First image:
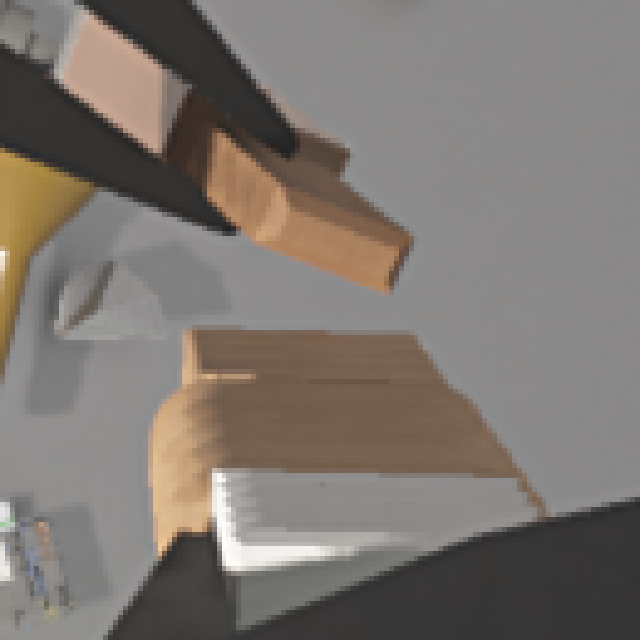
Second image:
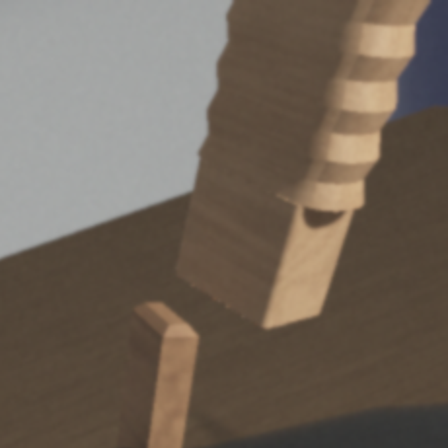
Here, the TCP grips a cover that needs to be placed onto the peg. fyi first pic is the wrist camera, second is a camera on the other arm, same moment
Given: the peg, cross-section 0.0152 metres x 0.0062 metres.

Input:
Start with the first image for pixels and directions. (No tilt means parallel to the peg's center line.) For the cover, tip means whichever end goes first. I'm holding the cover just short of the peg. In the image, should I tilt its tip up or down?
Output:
Up

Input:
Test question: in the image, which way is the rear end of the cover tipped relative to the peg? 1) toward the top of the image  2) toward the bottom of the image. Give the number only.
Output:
1

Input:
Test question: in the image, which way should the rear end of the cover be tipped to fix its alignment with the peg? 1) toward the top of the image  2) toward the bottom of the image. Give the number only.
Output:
2

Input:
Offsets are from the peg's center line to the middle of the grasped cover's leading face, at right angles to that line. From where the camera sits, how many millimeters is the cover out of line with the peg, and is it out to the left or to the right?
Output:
4.4 mm, to the left

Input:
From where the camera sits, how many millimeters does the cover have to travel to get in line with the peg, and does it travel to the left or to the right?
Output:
4.4 mm, to the right

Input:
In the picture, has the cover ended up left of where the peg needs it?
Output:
Yes

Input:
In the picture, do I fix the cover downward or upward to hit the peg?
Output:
Fix it upward in the picture.

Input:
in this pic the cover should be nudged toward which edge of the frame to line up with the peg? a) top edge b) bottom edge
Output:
a

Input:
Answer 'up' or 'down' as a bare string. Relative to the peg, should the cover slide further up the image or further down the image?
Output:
up

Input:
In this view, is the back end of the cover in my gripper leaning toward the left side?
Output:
Yes

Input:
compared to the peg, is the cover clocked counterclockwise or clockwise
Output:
counterclockwise
